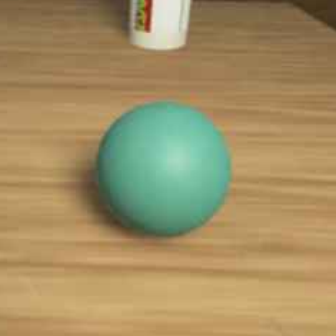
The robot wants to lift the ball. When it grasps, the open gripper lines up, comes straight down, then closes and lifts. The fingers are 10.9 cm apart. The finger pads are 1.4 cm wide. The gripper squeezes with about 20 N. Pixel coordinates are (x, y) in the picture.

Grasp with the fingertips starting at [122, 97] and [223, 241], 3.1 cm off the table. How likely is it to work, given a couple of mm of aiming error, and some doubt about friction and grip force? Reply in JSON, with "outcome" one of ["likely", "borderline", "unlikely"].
{"outcome": "likely"}
